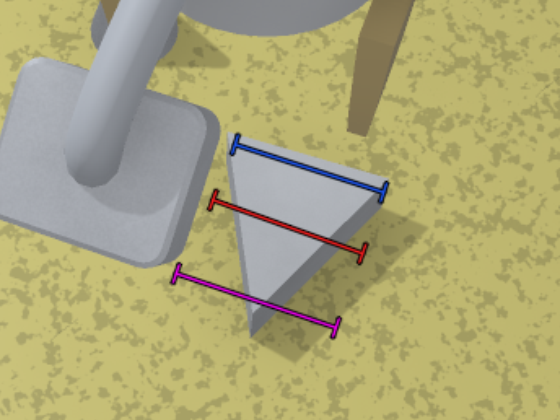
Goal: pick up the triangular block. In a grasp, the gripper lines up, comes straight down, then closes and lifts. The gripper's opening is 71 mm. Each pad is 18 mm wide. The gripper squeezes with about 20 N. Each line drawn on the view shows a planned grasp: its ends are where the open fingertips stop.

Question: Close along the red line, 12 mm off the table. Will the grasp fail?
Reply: No
